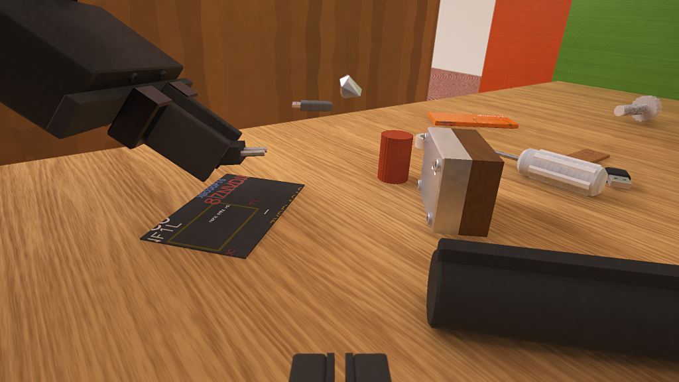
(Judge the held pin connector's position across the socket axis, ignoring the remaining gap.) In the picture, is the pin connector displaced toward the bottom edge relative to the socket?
No
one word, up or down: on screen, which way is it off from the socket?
up
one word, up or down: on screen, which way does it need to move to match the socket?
down
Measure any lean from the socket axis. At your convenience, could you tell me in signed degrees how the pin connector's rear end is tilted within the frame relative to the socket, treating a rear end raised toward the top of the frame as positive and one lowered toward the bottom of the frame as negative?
-6°
